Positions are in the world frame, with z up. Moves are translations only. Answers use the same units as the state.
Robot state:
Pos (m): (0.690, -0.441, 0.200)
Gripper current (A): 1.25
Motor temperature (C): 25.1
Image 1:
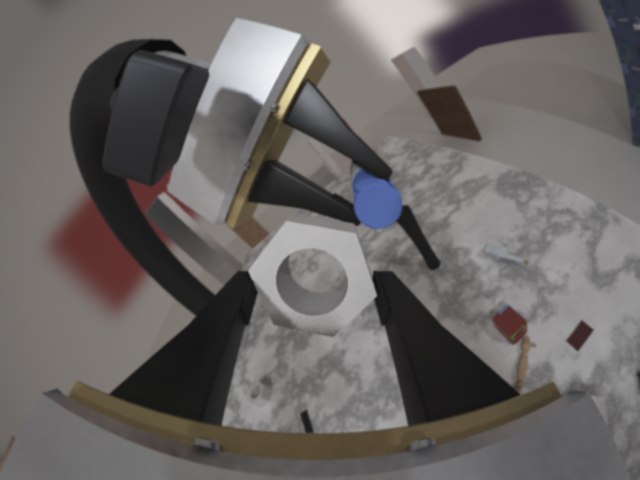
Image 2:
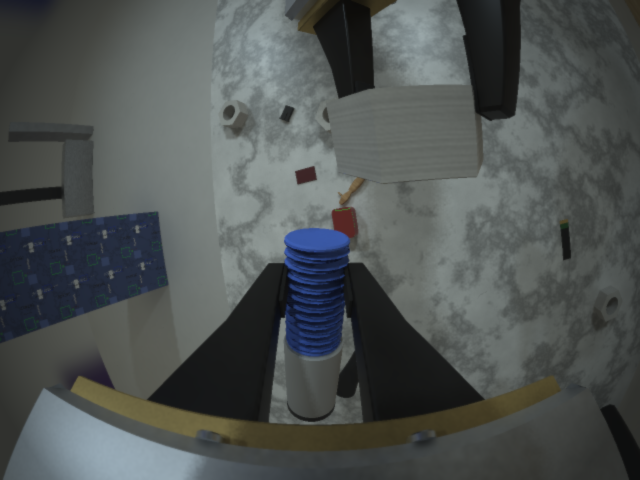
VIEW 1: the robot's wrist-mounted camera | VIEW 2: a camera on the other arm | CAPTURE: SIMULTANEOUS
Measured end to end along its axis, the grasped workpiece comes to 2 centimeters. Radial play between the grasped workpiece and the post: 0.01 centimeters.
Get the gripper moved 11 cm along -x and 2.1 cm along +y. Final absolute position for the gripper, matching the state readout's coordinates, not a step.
(0.580, -0.420, 0.200)
